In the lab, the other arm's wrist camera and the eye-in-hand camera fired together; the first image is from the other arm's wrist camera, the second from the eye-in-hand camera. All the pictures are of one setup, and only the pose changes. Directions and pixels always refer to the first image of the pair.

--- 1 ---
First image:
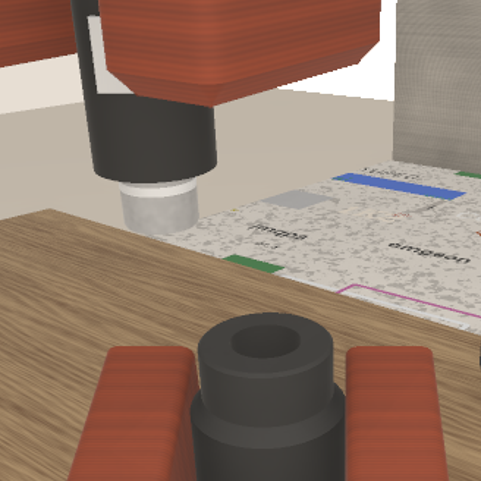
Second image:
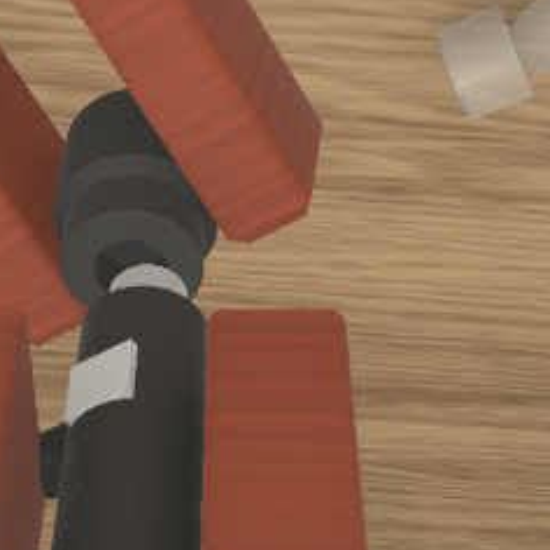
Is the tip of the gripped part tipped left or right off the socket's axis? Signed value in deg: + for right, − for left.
0

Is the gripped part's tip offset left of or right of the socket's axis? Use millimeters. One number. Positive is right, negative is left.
-9.9

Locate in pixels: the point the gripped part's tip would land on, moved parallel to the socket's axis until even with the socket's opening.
(177, 375)

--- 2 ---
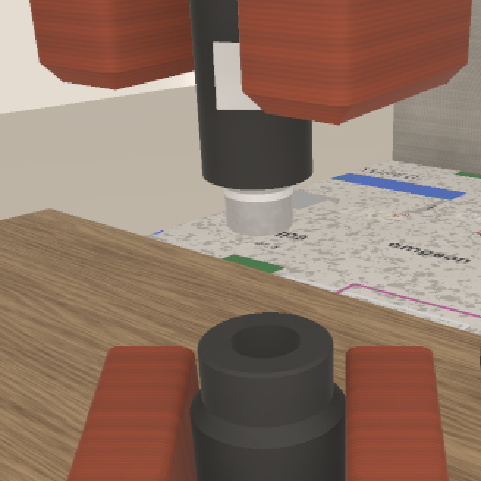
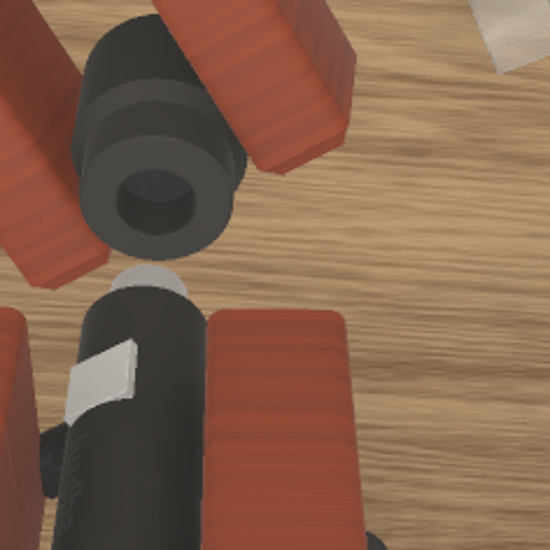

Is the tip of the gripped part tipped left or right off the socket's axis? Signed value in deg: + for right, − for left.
0

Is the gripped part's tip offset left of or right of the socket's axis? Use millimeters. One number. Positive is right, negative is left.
0.0

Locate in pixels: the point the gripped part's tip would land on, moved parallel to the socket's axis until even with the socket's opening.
(265, 340)

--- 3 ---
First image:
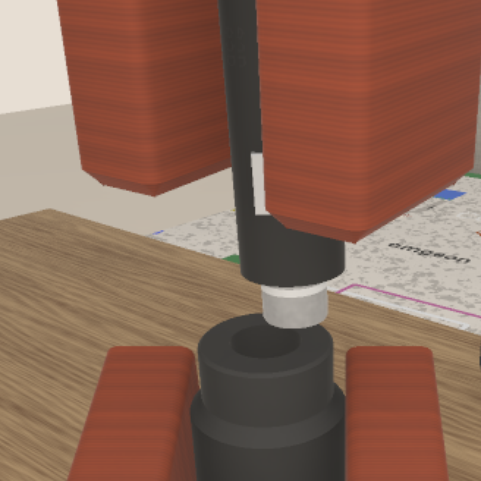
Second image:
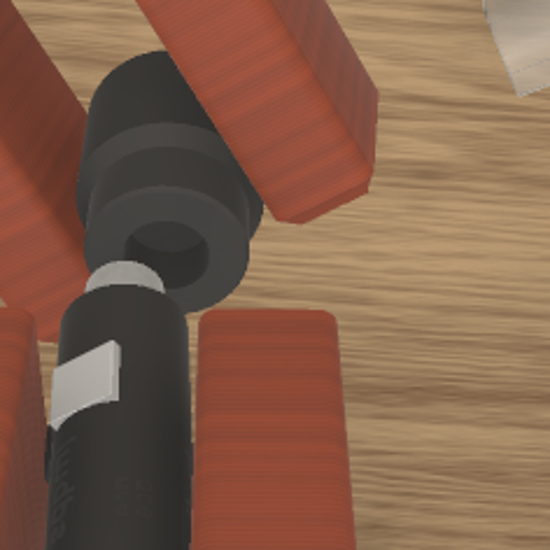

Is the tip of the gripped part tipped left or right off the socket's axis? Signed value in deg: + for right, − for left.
2

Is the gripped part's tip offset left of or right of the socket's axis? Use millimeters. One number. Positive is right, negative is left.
3.5

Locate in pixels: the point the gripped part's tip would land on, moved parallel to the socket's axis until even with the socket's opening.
(296, 345)

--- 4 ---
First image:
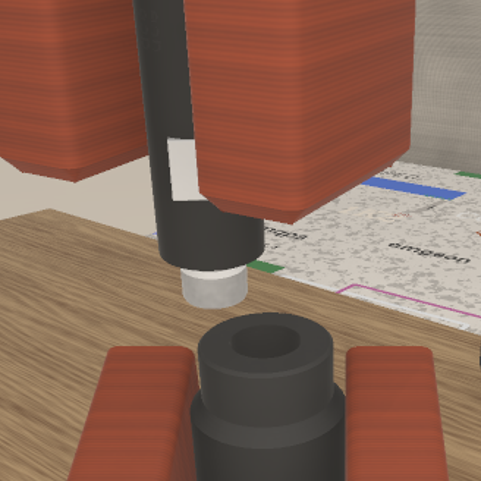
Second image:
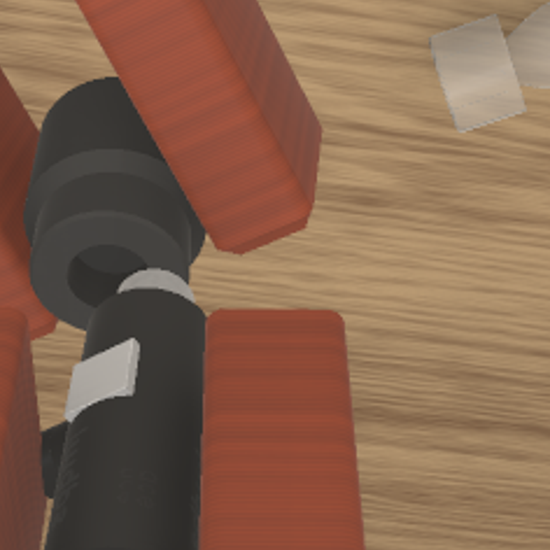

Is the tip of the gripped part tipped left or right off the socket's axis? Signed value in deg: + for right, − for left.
0

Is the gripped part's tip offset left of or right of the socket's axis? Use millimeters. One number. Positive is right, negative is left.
-5.3

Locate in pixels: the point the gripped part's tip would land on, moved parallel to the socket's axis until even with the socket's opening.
(219, 339)

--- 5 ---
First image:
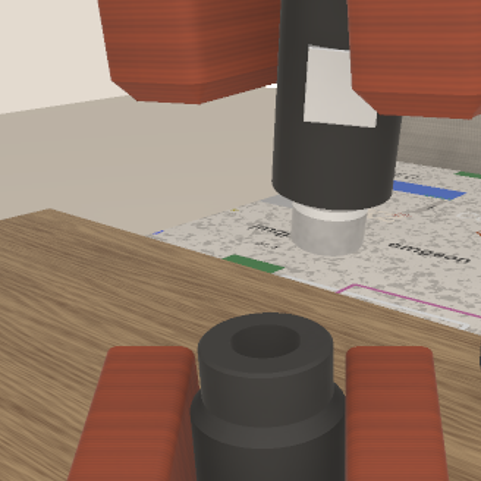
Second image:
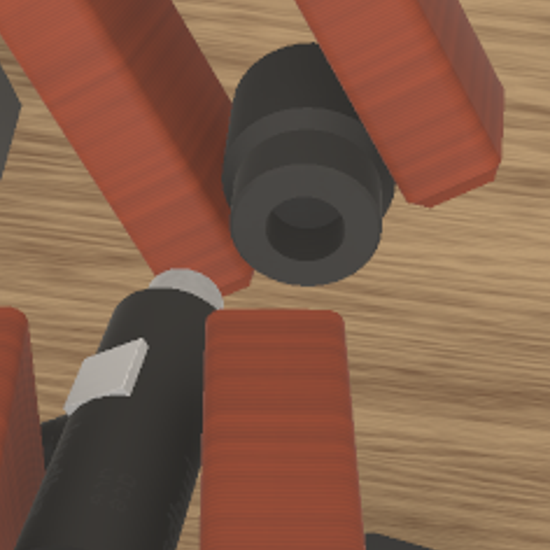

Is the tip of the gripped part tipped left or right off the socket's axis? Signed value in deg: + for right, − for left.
-5

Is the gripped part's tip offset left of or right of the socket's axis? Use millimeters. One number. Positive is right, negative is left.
6.8

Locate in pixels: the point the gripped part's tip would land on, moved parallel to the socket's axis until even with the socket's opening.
(328, 376)
